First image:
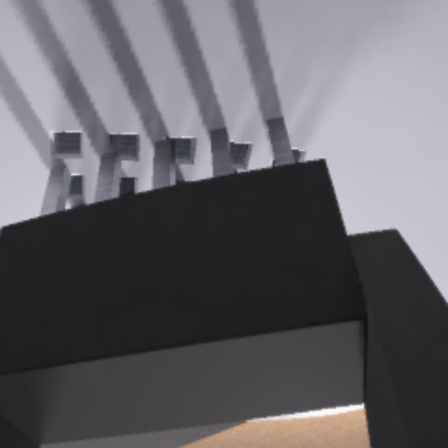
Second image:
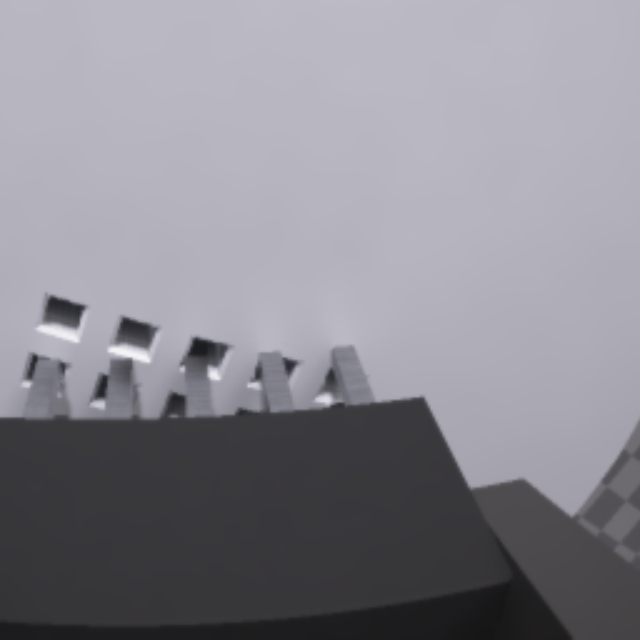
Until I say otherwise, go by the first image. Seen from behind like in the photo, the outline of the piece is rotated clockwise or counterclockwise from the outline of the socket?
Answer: counterclockwise
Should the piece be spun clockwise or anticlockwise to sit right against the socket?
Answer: clockwise
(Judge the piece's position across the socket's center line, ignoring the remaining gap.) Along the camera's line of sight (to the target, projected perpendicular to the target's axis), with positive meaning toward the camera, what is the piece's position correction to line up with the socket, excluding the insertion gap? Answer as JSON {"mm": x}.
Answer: {"mm": -0.9}
